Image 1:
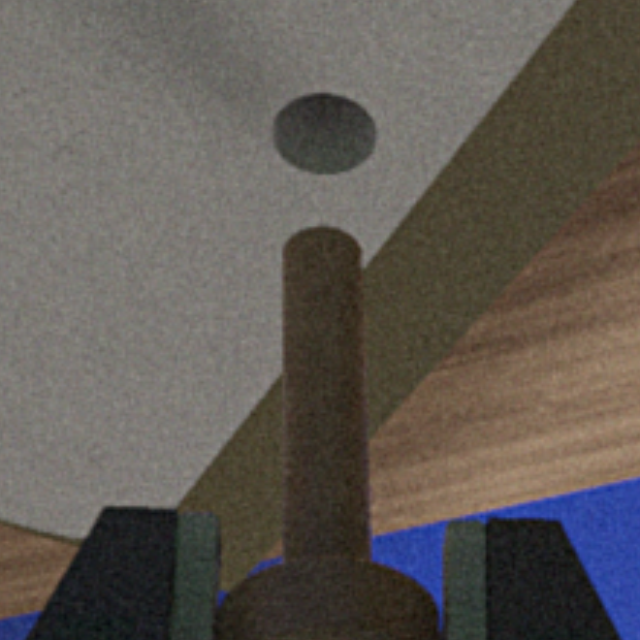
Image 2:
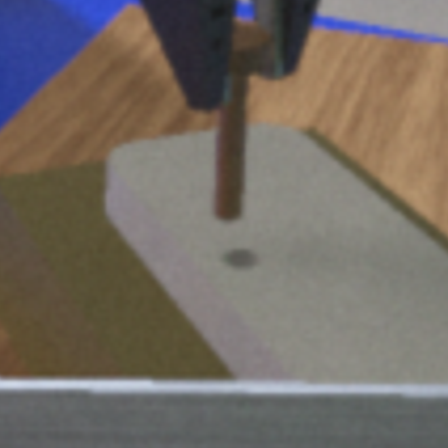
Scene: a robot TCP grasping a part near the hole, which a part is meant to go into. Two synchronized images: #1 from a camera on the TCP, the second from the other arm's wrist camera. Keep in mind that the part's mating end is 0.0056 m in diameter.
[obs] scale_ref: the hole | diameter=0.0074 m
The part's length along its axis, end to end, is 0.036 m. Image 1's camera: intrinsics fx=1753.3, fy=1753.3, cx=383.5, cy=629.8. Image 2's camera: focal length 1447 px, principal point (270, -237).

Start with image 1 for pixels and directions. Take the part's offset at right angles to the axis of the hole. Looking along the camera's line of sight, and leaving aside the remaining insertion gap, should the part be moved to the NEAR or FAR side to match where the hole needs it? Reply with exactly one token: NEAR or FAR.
NEAR
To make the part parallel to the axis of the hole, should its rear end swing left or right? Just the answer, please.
Left
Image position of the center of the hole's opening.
(324, 134)
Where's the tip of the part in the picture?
(321, 251)
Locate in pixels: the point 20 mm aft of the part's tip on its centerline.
(325, 480)
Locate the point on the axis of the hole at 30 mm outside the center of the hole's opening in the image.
(312, 480)
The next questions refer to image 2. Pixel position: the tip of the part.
(228, 215)
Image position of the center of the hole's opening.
(242, 259)
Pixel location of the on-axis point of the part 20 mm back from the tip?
(232, 115)
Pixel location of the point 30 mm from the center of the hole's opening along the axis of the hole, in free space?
(249, 106)
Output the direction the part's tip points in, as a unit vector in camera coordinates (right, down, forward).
[-0.04, 0.98, 0.20]
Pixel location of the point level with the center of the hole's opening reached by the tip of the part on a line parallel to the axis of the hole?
(226, 252)
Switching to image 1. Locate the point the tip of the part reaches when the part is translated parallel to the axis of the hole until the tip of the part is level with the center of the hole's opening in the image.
(324, 174)
